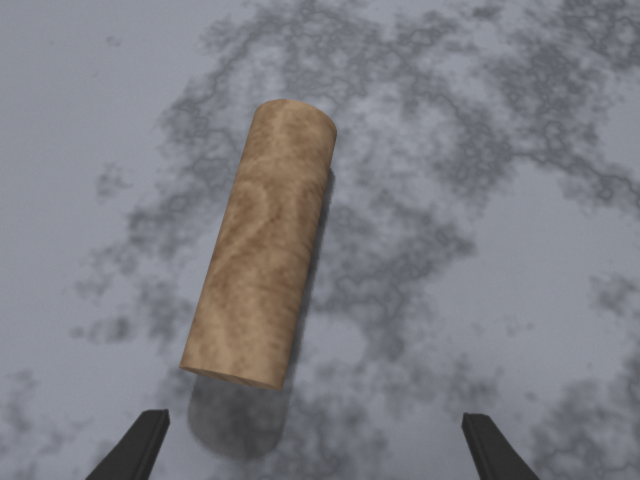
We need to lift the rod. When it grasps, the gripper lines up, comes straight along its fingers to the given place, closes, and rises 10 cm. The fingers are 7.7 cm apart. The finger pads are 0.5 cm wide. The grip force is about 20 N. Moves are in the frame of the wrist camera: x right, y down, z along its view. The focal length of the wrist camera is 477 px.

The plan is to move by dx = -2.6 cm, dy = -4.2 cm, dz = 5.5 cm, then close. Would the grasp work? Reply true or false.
false

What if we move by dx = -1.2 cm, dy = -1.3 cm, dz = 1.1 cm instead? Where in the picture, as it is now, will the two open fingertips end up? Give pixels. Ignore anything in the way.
(138, 354) and (407, 358)

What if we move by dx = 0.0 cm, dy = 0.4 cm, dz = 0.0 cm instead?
(169, 429) and (462, 433)

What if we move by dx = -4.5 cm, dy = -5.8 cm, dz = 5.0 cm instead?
(90, 207) and (299, 210)

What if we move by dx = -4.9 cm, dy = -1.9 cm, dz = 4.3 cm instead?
(68, 316) and (286, 319)

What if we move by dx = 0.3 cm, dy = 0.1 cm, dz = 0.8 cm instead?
(190, 409) and (464, 412)

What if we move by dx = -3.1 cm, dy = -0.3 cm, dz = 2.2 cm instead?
(92, 380) and (341, 383)

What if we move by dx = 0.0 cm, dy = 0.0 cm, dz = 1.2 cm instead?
(182, 400) and (449, 403)
